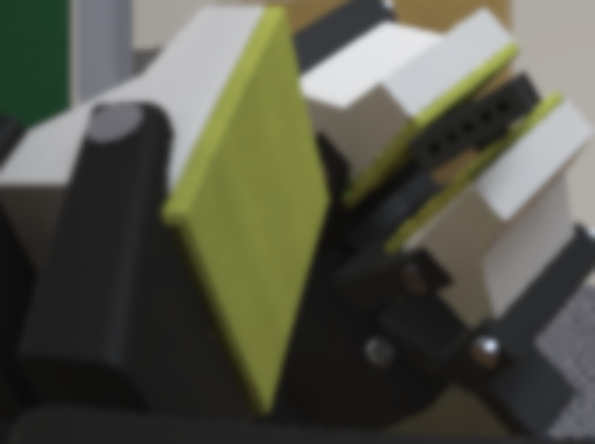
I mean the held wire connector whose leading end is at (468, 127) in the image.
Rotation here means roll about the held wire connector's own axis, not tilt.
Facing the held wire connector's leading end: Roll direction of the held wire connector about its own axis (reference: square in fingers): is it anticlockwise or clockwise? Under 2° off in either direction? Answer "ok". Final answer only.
Clockwise
